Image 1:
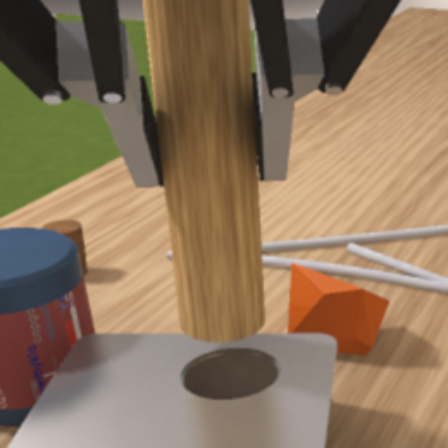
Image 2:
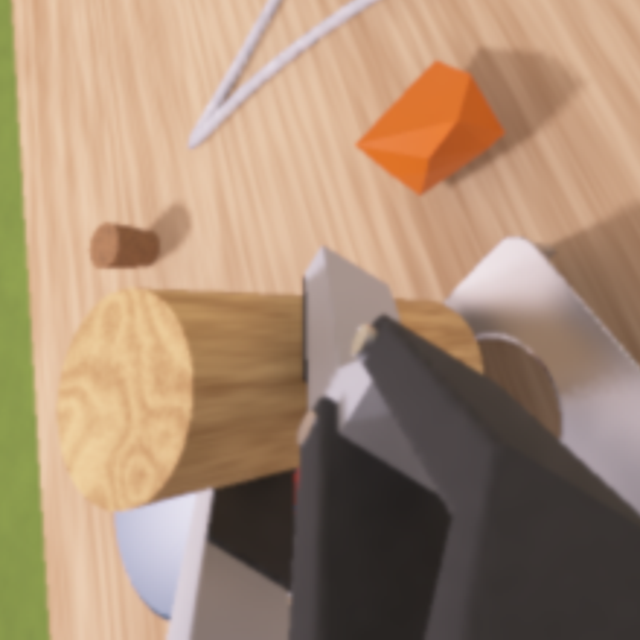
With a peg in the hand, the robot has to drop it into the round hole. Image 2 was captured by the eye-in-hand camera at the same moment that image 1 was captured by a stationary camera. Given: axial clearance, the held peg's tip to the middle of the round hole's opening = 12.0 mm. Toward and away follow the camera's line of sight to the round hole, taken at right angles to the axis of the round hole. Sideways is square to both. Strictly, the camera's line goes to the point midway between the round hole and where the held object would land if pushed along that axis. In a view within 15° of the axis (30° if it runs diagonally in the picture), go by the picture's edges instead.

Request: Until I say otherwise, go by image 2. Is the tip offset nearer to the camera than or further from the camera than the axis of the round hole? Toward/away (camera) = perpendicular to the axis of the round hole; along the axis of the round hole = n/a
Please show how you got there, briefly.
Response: Image 2: tip at (429, 362), round hole at (499, 407)
Image 1: tip at (222, 321), round hole at (230, 372)
Let g be the gap along the axis, d the offset away from image 2's camera, and s the offset downward in image 2
s ≈ -13.3 mm
In image 2 it looks 15.4 mm out along the axis: 0.41 g + 0.91 d + 0.06 s = 15.4
In image 1 it looks 19.7 mm out along the axis: 0.85 g + 0.34 d - 0.39 s = 19.7
Solving: g = 12.1 mm, d = 12.3 mm
Final answer: Further

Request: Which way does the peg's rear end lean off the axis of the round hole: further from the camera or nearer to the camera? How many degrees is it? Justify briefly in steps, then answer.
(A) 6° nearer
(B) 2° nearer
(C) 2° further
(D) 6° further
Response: Tip at (429, 362)
50 mm back along its center line: (336, 371)
If it were straight, that would be at (329, 373)
The difference has a component of 6.9 px nearer to the camera
At about 3.51 px/mm, that's 6.9 / 3.51 = 2.0 mm
Its rear end leans asin(2.0 / 50) = 2° that way, so its tip points further from the camera
Final answer: B
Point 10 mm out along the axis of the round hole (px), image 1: (228, 349)
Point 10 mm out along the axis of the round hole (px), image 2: (484, 411)
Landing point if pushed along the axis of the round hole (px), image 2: (448, 360)
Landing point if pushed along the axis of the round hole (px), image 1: (226, 348)
